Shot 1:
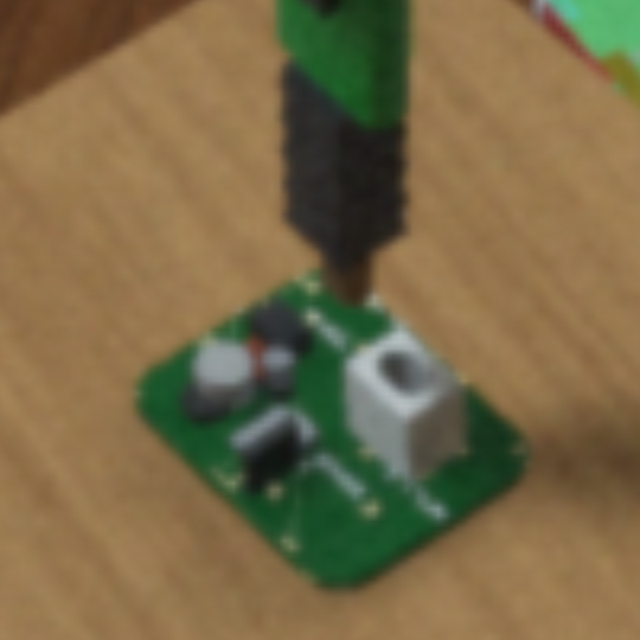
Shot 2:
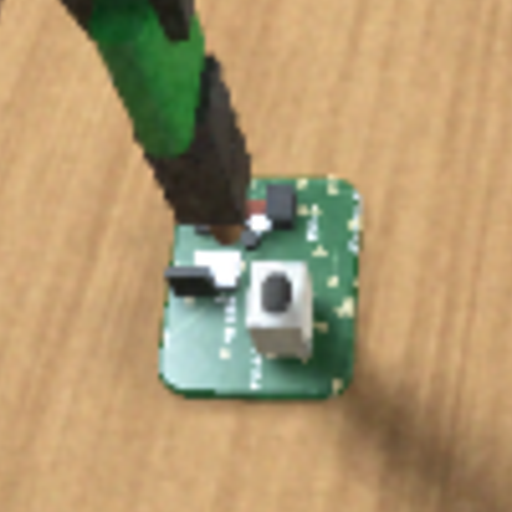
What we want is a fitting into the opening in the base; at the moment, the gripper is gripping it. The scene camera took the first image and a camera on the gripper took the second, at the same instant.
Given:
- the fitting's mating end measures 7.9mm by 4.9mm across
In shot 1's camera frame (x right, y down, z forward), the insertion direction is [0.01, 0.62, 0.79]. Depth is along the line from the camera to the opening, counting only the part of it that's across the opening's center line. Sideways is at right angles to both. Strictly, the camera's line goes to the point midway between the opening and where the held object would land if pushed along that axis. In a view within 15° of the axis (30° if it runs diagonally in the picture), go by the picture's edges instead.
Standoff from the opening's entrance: 17 mm

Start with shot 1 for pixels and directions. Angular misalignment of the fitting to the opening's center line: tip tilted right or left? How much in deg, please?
1° left

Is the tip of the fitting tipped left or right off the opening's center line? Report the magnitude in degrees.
1° left
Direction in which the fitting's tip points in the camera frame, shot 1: [-0.02, 0.59, 0.81]

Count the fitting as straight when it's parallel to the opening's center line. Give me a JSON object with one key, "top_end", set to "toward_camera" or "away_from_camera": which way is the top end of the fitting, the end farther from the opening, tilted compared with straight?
{"top_end": "toward_camera"}

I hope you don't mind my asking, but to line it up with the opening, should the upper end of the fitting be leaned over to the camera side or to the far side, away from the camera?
Far side
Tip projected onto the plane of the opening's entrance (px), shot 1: x=350, y=375
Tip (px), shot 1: x=346, y=287
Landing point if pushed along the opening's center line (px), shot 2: x=245, y=272
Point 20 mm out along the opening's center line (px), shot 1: x=400, y=269
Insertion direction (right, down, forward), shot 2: [0.00, 0.56, 0.83]
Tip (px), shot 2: x=228, y=225
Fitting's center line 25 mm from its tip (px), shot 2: x=197, y=148

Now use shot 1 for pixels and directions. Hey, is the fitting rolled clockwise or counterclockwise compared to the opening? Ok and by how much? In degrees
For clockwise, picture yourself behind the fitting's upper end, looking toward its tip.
Hard to tell from this view: probably between 24° clockwise and 3° counterclockwise. I'd look again from closer, or from another side.
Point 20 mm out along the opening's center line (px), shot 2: x=258, y=239
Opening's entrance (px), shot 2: x=275, y=293
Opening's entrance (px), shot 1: x=404, y=371
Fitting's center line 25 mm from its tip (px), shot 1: x=344, y=158

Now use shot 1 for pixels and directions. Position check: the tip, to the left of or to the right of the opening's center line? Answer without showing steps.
Left

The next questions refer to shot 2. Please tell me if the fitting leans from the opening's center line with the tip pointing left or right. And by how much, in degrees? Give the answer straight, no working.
1° right
